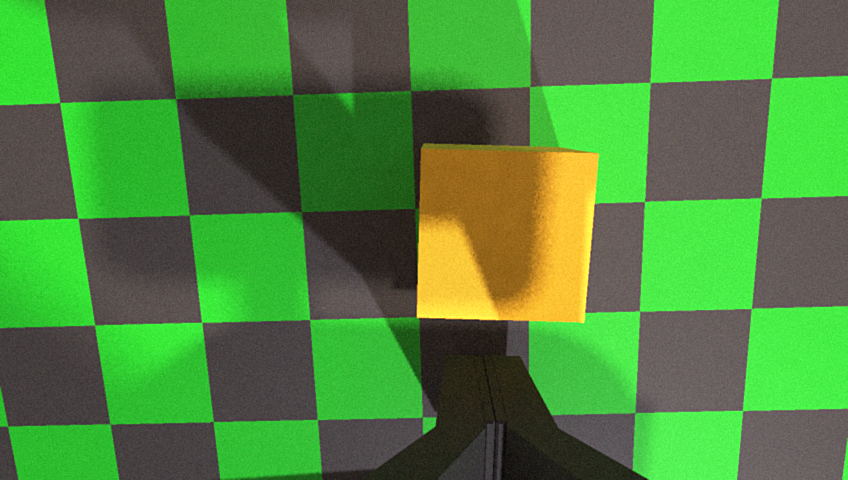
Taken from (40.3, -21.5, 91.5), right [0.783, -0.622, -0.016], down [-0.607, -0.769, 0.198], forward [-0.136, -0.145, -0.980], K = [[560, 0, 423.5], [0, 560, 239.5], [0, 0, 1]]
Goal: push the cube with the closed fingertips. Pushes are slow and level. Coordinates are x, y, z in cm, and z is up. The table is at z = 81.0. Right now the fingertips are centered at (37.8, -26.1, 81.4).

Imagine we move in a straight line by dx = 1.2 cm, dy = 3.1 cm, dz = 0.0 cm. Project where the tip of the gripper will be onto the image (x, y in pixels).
(431, 236)

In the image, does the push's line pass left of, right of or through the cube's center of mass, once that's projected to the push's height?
Left of it

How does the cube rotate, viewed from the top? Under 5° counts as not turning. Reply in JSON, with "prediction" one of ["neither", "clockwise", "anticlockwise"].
{"prediction": "clockwise"}
